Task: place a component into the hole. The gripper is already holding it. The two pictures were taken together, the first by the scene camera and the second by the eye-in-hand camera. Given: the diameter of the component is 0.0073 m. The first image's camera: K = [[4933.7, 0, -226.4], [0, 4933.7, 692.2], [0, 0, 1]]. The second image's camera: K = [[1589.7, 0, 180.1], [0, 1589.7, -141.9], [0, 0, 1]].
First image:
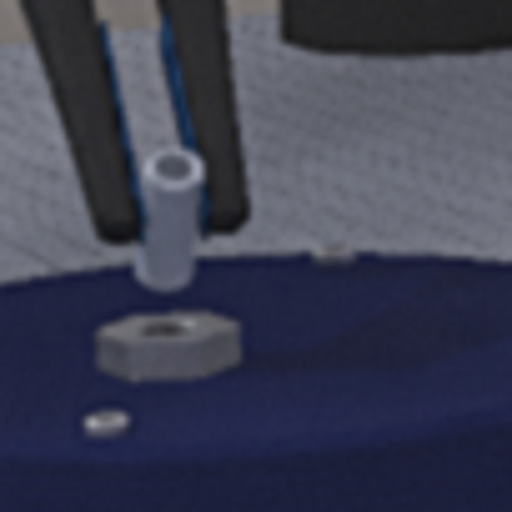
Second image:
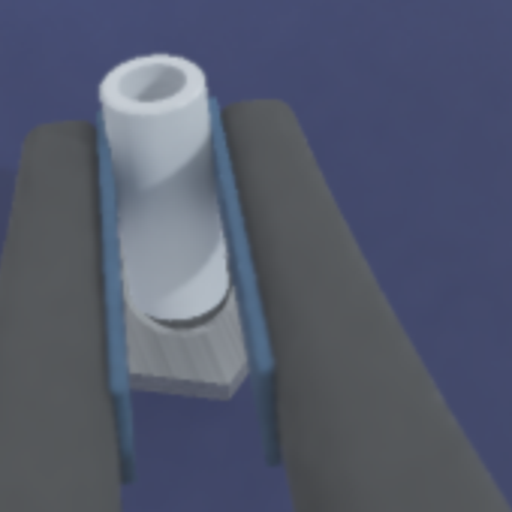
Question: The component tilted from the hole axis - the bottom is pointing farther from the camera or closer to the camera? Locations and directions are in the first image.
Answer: Farther
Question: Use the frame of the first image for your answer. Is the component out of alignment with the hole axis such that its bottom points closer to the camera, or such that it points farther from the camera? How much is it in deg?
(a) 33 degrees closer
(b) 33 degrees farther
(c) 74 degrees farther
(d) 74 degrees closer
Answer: b
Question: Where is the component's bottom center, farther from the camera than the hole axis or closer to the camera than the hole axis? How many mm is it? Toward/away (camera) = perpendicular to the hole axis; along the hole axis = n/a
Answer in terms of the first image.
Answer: Farther, 2.9 mm
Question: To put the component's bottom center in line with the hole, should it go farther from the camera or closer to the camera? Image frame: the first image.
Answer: Closer
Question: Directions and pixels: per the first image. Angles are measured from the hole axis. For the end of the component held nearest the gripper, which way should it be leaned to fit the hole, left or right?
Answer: left
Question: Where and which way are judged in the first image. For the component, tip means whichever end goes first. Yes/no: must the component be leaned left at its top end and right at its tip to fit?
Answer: yes
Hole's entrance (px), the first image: (167,328)
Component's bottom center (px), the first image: (163,270)
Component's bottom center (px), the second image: (178,286)
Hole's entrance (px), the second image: (181,276)
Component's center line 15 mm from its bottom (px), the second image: (156,117)
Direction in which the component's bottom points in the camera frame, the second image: [0.10, 0.90, 0.42]
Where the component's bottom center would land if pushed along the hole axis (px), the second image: (180,313)
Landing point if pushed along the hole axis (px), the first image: (166,323)
